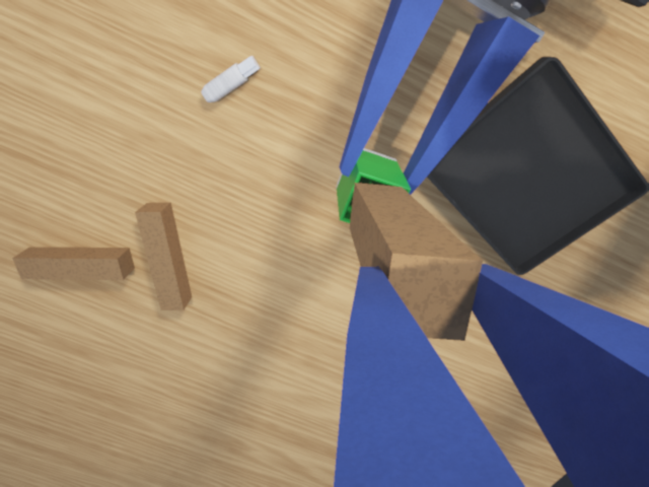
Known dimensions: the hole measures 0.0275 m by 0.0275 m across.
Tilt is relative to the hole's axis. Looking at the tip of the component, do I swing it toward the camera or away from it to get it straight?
Toward
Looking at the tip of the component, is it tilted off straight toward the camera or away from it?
Away
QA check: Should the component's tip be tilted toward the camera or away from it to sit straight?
The tip should be tilted 11° toward the camera.
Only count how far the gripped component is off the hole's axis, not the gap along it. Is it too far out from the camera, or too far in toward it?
Too far in toward the camera, 2.0 mm.
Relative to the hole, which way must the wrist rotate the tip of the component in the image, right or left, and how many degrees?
Right, 4 degrees
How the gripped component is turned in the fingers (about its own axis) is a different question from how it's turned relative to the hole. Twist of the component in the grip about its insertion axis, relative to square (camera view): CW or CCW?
CW
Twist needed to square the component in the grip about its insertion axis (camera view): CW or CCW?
CCW
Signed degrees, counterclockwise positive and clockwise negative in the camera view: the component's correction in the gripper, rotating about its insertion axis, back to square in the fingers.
6°
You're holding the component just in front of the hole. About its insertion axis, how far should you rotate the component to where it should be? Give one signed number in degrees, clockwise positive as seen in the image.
+14°
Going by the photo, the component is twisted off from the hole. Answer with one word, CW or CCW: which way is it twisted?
CCW
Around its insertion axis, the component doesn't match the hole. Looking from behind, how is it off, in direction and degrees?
Counter-clockwise by 14°
